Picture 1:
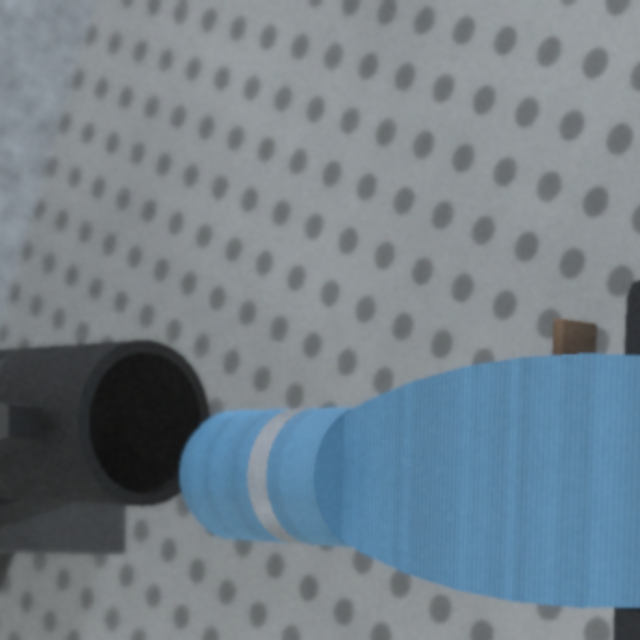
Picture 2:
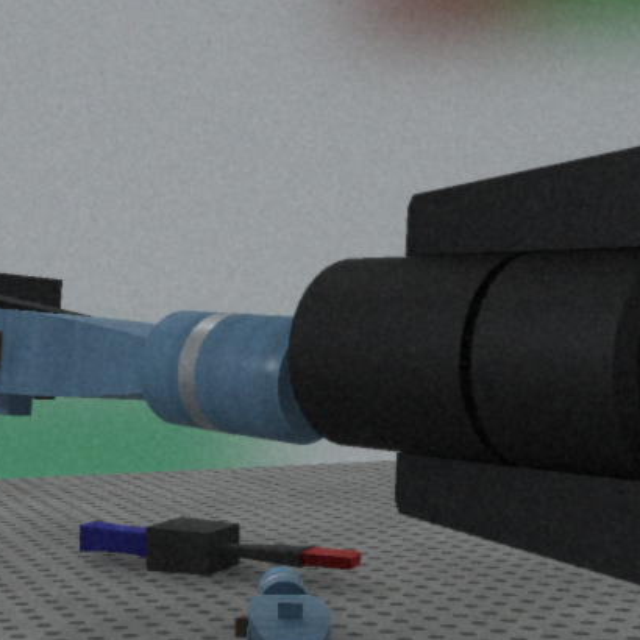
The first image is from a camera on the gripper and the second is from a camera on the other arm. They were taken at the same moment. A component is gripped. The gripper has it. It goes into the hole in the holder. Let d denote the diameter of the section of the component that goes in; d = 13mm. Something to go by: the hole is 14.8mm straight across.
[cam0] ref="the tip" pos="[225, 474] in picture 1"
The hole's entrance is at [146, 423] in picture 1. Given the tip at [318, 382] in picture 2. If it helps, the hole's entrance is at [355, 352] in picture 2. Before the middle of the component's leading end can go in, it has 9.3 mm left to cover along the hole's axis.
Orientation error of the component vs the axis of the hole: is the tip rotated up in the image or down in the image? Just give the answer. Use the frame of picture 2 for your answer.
Down

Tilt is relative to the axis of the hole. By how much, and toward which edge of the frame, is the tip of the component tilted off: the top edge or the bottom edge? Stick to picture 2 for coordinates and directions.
1.8° toward the bottom edge

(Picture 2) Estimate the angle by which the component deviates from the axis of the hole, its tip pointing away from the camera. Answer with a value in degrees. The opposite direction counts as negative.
0.6

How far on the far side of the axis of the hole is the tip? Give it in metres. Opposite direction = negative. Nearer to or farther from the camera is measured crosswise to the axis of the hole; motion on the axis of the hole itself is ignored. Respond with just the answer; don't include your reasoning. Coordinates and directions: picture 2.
0.0051

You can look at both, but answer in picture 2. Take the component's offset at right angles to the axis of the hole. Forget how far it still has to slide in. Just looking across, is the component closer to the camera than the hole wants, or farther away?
farther away
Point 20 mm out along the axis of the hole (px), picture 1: [275, 423]
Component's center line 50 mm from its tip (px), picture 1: [628, 482]
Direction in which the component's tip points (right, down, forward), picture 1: [-0.65, -0.04, 0.76]
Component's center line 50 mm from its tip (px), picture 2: [36, 352]
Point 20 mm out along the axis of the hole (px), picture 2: [211, 346]
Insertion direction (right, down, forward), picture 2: [0.61, 0.04, -0.79]
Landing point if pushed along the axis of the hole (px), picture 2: [389, 387]
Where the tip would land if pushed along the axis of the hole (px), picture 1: [168, 472]

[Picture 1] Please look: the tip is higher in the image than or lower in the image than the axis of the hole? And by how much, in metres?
Lower, 0.0051 m

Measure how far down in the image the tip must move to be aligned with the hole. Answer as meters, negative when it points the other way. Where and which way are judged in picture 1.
-0.0051

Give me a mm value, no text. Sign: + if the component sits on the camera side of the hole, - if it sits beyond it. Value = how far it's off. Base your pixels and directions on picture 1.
-2.9

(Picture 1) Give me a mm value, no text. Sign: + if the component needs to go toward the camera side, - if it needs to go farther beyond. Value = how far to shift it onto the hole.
2.9
